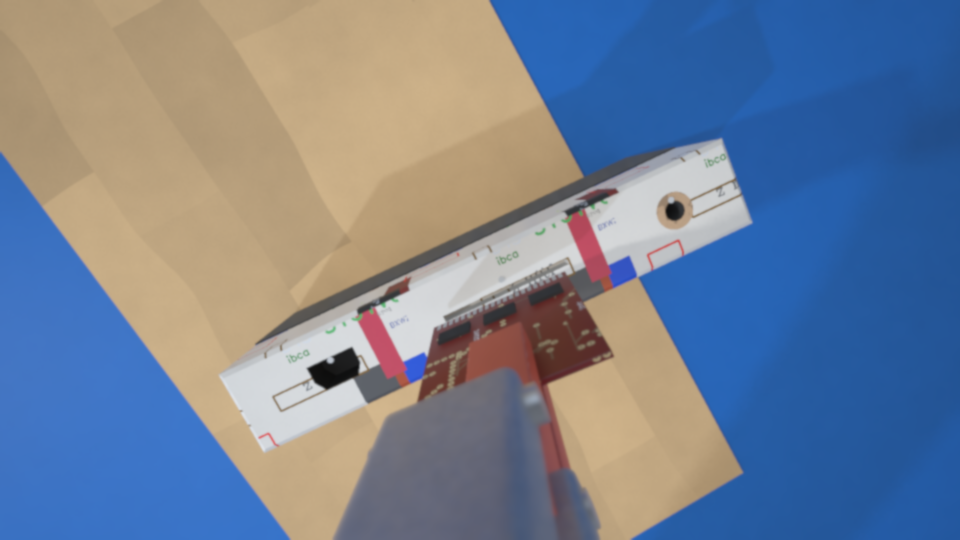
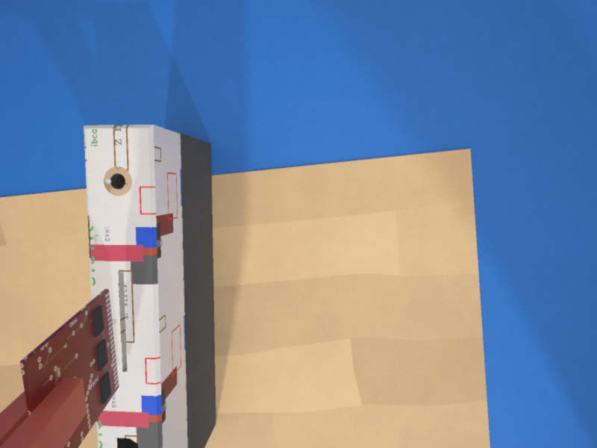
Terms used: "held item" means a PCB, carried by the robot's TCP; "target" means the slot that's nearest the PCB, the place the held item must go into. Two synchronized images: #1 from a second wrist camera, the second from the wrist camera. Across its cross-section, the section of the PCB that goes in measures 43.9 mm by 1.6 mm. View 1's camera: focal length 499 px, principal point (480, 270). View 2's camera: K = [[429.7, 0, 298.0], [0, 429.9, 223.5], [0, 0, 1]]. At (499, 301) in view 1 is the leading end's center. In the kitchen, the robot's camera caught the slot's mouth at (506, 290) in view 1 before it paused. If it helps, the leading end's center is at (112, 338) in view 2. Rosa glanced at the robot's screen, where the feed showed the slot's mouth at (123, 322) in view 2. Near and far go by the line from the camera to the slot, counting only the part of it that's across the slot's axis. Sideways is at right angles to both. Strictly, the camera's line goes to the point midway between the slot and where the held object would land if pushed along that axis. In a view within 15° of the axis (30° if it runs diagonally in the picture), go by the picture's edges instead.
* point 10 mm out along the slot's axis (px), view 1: (510, 296)
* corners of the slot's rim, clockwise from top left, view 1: (442, 316), (566, 258), (568, 264), (445, 322)
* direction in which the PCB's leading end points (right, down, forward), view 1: [0.00, -0.27, 0.96]
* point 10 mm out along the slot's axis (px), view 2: (111, 330)
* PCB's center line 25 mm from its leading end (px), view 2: (83, 372)
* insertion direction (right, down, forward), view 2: [0.07, -0.09, 0.99]
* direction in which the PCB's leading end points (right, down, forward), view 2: [-0.02, -0.21, 0.98]
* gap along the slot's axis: 9.9 mm
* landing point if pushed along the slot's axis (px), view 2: (123, 330)
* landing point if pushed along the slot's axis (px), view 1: (495, 295)
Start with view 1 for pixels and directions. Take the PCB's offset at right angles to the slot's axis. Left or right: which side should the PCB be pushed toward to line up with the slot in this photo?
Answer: right
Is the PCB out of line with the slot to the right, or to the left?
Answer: left
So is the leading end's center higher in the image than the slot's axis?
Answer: no
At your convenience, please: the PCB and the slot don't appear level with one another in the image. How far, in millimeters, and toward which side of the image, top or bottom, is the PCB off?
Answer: Toward the bottom, 1.7 mm
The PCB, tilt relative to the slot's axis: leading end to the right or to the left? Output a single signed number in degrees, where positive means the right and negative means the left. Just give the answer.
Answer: +4
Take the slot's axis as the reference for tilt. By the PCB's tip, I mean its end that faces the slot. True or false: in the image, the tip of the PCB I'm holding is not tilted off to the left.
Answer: True
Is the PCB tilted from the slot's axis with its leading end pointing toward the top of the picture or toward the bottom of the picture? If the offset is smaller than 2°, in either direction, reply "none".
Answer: up
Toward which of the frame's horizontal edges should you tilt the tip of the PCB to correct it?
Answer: Toward the bottom edge
